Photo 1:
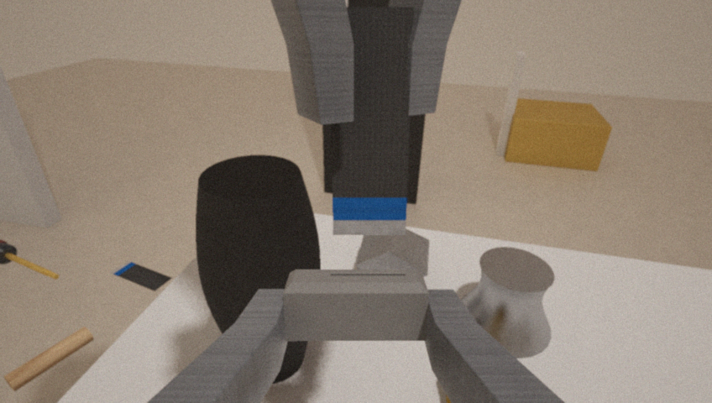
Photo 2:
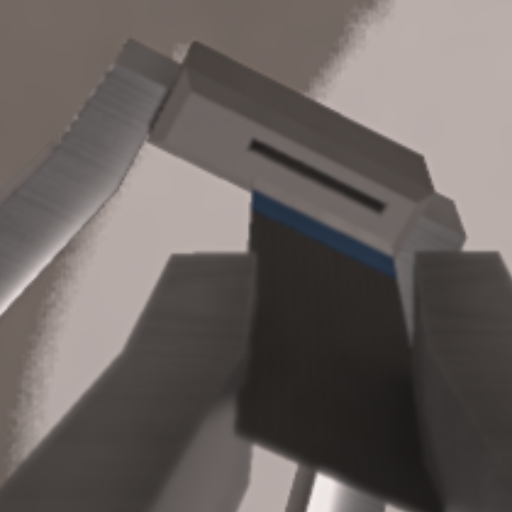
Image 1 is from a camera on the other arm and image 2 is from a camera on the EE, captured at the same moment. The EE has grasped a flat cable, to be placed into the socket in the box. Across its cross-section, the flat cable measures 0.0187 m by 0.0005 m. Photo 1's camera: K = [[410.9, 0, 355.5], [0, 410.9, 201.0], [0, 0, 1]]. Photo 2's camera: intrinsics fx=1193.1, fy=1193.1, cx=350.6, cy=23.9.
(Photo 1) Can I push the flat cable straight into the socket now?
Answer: Yes. It's lined up and straight, so push it straight in.

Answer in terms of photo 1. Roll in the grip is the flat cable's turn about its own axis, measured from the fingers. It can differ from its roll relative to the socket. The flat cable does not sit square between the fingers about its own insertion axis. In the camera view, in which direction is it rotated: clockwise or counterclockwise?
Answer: Clockwise

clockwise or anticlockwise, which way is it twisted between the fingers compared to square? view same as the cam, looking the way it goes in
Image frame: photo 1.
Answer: clockwise

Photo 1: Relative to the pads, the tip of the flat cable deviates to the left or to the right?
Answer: Left

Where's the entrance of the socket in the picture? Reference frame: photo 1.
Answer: (368, 274)

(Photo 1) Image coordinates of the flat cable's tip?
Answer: (369, 234)

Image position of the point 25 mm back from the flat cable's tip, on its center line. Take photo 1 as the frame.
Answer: (370, 137)

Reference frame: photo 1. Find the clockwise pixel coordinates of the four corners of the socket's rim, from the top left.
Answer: (331, 272), (404, 272), (405, 275), (331, 275)

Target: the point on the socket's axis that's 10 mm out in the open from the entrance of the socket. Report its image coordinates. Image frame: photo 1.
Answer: (368, 239)

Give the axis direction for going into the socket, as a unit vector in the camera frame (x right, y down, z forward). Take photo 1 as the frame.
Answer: [0.00, 0.96, 0.29]

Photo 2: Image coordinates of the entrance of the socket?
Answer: (318, 176)

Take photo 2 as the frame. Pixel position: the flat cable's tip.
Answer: (322, 211)

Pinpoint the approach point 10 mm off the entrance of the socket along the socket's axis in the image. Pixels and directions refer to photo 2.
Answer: (320, 206)

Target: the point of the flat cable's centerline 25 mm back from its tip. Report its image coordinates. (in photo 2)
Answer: (329, 308)

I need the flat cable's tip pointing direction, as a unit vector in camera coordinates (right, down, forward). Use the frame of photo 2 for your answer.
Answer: [-0.05, -0.23, 0.97]

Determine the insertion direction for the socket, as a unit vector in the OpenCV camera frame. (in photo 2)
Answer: [-0.05, -0.23, 0.97]

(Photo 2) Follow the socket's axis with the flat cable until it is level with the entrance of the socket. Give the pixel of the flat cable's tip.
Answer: (319, 177)

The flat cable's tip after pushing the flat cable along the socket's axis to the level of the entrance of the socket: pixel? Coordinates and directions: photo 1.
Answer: (368, 274)

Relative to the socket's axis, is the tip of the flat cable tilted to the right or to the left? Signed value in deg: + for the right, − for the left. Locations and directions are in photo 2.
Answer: 0

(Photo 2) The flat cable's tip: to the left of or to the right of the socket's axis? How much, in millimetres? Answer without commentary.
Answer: 0.2 mm right
